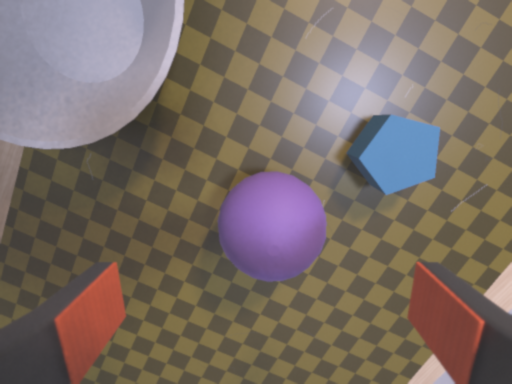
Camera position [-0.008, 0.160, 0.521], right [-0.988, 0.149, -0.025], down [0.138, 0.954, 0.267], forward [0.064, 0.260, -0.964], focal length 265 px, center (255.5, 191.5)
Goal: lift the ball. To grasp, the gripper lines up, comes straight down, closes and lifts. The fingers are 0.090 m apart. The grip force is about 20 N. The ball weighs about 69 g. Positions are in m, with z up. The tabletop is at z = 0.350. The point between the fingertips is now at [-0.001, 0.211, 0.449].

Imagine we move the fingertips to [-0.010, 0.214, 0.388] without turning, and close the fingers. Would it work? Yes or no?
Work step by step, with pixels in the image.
Open fingertips: [197, 223] and [365, 222]
Their height above the table: 0.038 m
Way in: clear.
The fingers overlap it by 0.023 m from their tips.
Width at the pads: 0.058 m
Once gripped, the pads press on it about 10° from head-on.
Weight: about 69 g
Center of mass: [271, 224], 0.004 m horizontally from the middle of where it's gripped
The pads can hold that.
Answer: Yes

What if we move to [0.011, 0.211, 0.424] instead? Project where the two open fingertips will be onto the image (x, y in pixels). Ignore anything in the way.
[124, 255] and [345, 254]

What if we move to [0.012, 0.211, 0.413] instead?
[136, 242] and [337, 242]
